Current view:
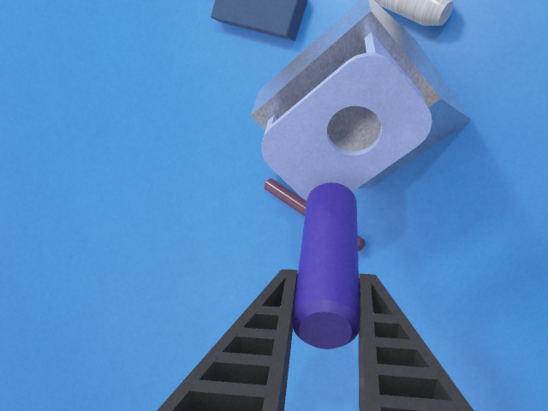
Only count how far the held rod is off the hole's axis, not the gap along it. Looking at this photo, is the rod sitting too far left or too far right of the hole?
It's sitting too far left.

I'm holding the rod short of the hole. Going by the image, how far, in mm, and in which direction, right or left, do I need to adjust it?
7.9 mm, right

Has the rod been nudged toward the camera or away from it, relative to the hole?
Away from it

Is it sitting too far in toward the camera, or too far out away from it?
Too far out away from it
